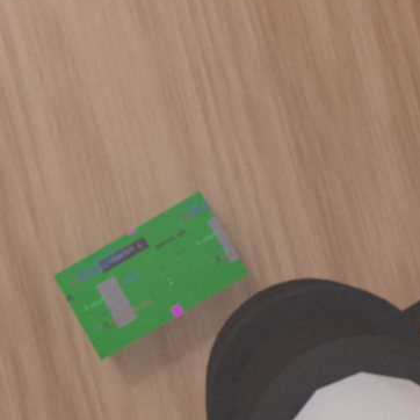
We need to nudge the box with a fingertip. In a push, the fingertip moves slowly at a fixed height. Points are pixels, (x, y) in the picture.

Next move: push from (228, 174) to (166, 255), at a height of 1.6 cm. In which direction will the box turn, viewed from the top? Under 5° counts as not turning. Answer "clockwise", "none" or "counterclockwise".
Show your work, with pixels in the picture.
In the picture, it goes mostly down.
The center of mass is at (152, 273).
The push's line passes through the center of mass.
Pushing down, through the center of mass, slides it with almost no turn.
Answer: none
